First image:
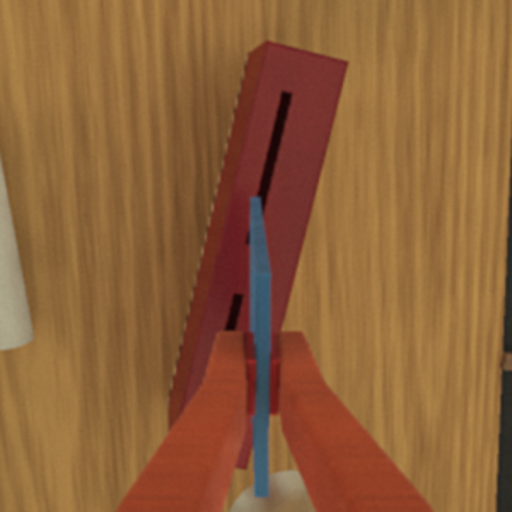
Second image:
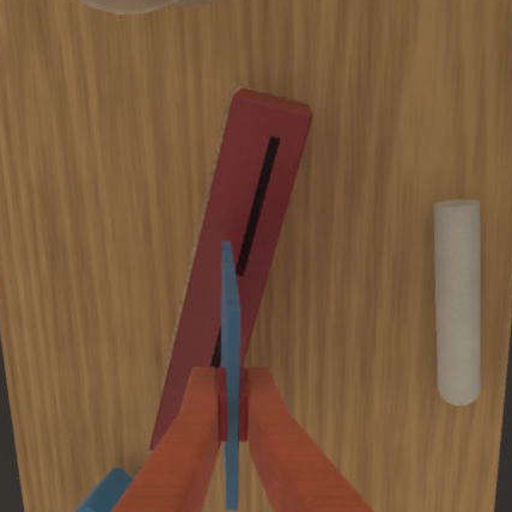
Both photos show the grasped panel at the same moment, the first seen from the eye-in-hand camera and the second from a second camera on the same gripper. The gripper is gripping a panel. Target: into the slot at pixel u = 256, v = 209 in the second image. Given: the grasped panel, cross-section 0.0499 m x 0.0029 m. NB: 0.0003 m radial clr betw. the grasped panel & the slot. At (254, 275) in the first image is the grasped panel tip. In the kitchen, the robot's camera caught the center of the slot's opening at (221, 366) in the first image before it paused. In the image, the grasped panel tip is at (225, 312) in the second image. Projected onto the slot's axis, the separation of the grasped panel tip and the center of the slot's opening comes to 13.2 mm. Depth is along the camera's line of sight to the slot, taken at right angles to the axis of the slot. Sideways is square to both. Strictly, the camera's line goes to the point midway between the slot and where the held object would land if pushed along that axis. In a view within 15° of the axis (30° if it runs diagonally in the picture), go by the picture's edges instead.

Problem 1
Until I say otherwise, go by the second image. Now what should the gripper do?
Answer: Swing the panel's rear end 5° left and 6° away from the camera, pivoting on its tip. Twist it 14° clockwise, as seen from its rear end. Move the panel 2.9 mm right and 34.6 mm toward the camera. Then slide it straight in.
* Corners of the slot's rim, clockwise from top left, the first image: (233, 293), (244, 295), (209, 436), (200, 434)
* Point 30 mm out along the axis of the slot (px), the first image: (229, 398)
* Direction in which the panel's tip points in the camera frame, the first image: [0.00, -0.26, 0.97]
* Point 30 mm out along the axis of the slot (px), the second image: (252, 230)
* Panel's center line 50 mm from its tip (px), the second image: (229, 362)
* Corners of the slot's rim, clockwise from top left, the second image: (270, 136), (280, 138), (243, 277), (234, 275)
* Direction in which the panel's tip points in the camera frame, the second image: [0.00, -0.26, 0.97]
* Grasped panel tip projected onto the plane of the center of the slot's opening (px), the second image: (228, 299)
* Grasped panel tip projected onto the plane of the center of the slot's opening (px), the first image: (249, 267)
